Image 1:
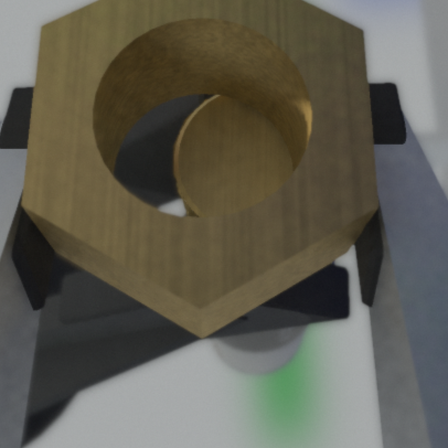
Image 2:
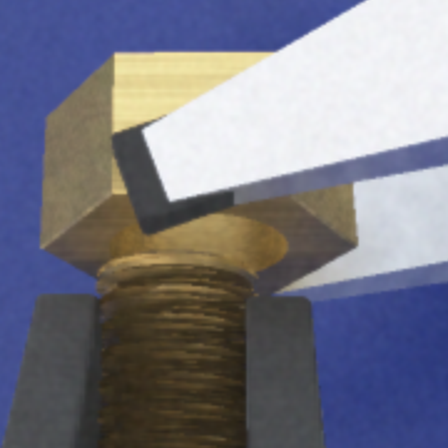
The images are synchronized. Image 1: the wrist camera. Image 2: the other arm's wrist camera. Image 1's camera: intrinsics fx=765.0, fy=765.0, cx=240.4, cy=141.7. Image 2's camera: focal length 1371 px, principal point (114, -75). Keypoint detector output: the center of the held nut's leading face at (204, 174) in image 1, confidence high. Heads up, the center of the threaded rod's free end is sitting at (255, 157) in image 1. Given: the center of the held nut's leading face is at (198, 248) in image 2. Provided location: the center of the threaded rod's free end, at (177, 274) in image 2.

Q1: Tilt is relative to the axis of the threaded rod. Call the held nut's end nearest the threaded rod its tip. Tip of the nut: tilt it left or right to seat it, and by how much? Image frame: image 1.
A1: Right by 3°

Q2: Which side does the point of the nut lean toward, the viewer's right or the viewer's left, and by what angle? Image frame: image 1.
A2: The viewer's left, 3°

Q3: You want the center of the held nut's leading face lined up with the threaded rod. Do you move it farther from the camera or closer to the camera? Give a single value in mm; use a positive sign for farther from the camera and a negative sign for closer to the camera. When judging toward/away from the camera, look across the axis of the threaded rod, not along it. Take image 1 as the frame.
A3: 2.0

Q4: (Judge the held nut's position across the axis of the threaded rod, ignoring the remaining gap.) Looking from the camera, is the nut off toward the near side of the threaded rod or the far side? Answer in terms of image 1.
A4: Near side

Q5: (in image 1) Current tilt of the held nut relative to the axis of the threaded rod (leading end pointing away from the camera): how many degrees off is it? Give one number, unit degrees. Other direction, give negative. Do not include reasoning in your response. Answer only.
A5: -1

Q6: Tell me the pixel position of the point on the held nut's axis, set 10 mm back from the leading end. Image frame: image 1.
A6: (203, 140)

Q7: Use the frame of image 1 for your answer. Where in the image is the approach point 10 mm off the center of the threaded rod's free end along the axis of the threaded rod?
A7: (254, 124)

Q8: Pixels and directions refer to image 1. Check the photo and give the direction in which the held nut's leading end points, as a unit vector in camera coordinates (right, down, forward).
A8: [-0.04, 0.39, 0.92]

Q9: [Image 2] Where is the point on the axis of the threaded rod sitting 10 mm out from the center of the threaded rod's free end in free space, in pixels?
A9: (178, 194)

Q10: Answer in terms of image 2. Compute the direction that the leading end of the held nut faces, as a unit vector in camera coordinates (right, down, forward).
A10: [-0.02, 0.82, -0.57]

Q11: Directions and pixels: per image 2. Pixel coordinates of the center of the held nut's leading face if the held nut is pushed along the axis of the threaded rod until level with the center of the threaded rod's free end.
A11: (198, 258)

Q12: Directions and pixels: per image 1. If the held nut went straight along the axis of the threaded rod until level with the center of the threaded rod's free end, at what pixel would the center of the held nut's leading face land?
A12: (204, 178)

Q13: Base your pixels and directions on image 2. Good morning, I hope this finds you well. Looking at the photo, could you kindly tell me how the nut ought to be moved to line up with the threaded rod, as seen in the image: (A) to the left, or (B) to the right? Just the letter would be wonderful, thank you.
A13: A

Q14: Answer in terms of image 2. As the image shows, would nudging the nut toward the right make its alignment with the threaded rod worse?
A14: Yes

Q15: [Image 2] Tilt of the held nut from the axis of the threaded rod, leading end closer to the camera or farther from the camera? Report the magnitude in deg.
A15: 3 degrees closer

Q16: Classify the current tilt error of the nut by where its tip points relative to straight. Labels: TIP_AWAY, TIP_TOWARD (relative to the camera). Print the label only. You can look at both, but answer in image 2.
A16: TIP_TOWARD
